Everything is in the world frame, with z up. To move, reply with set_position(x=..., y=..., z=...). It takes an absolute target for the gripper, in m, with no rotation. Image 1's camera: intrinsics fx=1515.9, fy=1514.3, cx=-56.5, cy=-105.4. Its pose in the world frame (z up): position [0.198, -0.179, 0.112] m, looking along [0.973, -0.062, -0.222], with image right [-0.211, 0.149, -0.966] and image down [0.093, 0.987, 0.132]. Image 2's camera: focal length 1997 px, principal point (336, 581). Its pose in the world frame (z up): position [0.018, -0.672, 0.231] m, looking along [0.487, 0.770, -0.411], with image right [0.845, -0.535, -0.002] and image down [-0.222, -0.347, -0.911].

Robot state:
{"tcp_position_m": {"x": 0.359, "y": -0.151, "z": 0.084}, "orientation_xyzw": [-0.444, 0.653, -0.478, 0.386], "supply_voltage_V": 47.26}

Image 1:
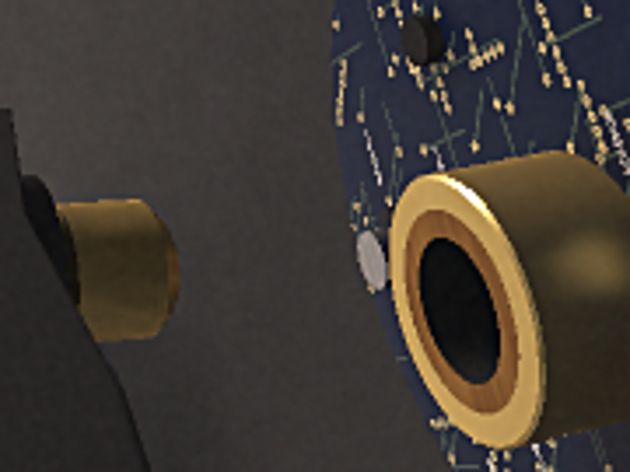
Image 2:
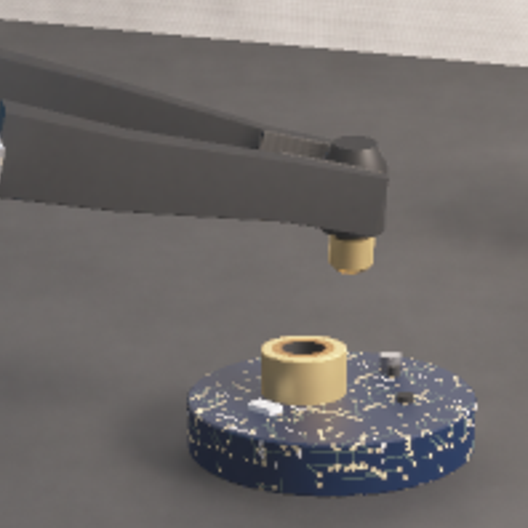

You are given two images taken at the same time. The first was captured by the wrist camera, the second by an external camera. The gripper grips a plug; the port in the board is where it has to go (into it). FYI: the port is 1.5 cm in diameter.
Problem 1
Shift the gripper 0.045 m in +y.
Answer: set_position(x=0.359, y=-0.106, z=0.084)
